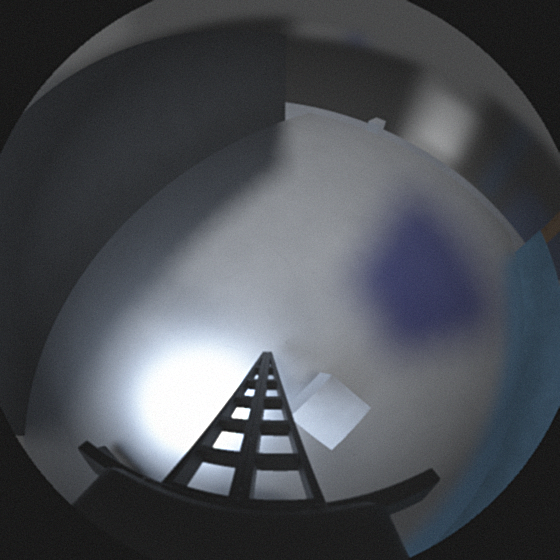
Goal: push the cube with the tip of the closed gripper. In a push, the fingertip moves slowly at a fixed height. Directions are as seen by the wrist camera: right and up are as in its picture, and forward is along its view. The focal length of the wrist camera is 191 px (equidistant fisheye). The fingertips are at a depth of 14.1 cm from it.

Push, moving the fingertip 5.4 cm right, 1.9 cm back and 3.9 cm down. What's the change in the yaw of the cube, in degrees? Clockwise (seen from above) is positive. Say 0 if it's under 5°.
24

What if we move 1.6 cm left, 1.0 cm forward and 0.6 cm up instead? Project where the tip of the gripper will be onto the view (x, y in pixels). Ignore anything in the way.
(249, 343)

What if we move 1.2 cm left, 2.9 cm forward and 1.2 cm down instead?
(257, 354)

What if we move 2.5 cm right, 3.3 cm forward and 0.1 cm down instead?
(296, 342)

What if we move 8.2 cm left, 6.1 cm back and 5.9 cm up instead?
(117, 278)
